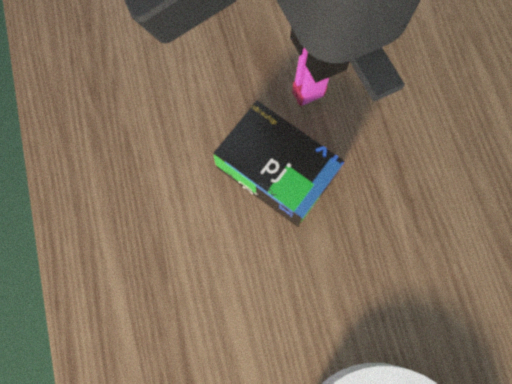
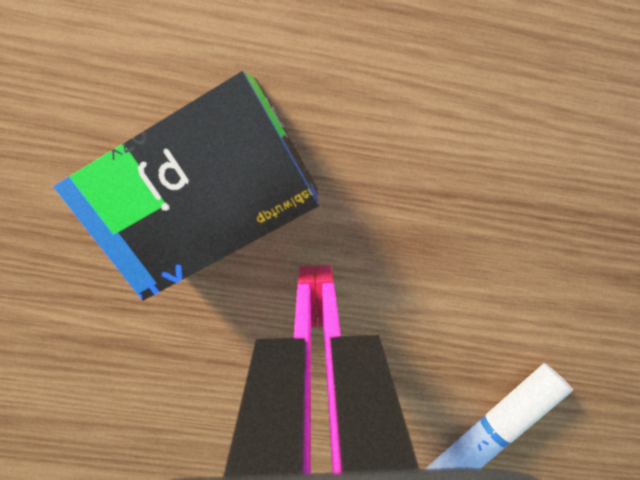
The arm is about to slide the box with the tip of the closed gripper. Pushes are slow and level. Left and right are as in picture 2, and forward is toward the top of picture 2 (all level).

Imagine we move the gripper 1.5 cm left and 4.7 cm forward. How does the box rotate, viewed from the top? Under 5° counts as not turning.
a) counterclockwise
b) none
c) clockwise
a

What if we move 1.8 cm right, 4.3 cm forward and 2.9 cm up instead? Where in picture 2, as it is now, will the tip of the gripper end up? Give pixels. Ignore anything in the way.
(371, 207)

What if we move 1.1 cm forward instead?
(316, 264)

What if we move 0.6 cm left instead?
(301, 288)

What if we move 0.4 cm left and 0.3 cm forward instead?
(307, 282)
